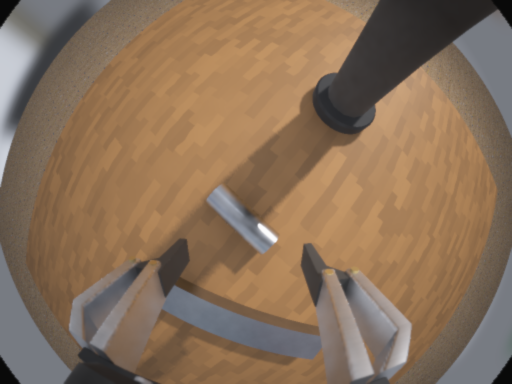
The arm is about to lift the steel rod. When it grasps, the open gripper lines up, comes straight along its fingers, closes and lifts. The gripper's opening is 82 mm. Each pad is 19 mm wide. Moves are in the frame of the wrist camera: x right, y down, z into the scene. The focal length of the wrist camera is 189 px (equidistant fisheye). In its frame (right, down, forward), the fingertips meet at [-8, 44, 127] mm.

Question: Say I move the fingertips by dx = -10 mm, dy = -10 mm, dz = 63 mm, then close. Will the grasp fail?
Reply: Yes.
